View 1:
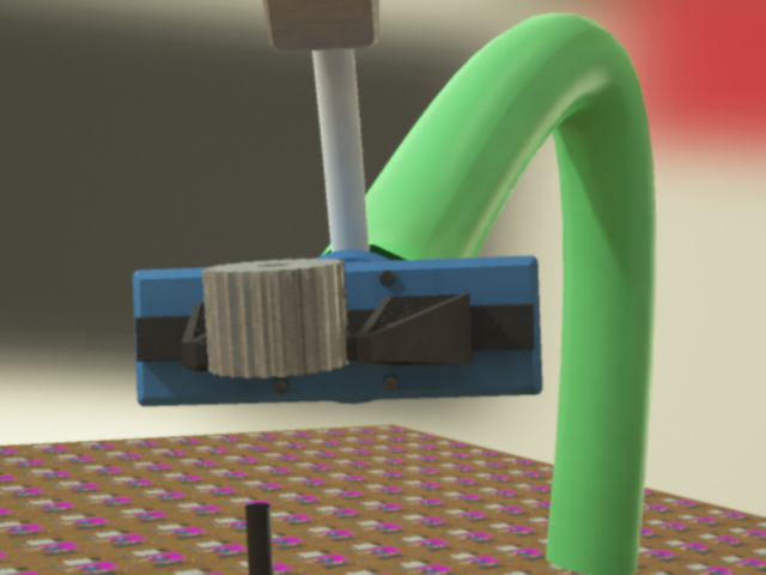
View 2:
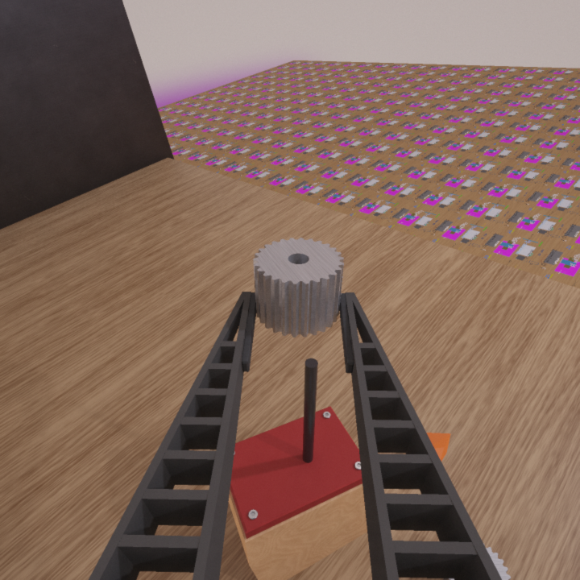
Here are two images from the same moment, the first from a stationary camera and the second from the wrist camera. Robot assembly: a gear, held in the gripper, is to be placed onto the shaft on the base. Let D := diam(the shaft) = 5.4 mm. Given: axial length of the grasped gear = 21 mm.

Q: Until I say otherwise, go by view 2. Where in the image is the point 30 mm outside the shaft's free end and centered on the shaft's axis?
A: [313, 304]

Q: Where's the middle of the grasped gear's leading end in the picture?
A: [297, 309]

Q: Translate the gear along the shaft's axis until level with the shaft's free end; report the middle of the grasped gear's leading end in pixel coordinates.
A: [297, 367]

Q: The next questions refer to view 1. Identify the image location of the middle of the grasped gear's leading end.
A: [279, 365]

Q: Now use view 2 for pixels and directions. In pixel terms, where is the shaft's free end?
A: [311, 362]

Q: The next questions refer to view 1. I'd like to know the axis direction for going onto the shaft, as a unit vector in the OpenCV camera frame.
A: [0.04, 1.00, 0.08]

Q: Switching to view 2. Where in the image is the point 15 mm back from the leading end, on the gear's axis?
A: [298, 274]

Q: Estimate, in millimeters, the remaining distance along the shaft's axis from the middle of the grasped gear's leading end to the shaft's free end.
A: 29.5 mm

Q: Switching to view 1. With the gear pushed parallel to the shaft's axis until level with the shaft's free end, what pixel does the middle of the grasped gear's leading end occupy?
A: [286, 502]

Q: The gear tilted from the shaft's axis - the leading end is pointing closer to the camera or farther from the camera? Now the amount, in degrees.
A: 1° farther

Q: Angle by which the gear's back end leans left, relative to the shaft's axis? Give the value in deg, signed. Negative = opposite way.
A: 1

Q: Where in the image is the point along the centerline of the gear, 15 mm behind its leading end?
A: [275, 294]

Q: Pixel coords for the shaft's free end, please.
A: [257, 506]

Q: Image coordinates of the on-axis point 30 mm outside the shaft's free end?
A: [250, 365]

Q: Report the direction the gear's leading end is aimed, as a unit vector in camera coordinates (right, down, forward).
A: [0.05, 0.99, 0.10]

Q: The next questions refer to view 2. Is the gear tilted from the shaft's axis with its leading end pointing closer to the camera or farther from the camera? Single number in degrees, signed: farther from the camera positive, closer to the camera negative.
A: -1

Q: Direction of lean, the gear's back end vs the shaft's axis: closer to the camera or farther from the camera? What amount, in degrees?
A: 1° farther
